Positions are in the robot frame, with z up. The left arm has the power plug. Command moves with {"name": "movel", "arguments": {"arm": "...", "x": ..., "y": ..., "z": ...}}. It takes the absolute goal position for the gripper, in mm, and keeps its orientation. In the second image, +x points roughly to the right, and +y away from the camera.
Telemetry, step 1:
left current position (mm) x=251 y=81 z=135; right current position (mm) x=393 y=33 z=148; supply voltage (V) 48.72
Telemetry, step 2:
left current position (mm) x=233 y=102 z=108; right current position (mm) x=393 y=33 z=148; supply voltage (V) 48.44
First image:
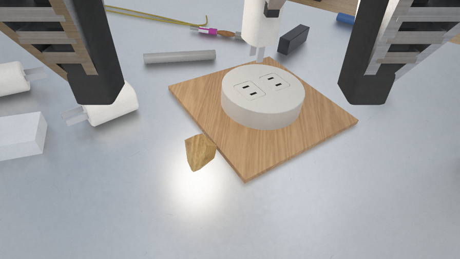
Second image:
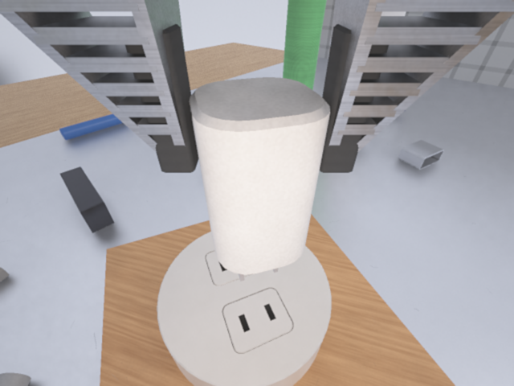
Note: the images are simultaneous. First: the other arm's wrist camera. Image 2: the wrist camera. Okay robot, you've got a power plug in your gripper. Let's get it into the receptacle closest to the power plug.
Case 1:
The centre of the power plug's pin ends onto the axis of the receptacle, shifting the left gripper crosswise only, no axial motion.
{"name": "movel", "arguments": {"arm": "left", "x": 233, "y": 100, "z": 108}}
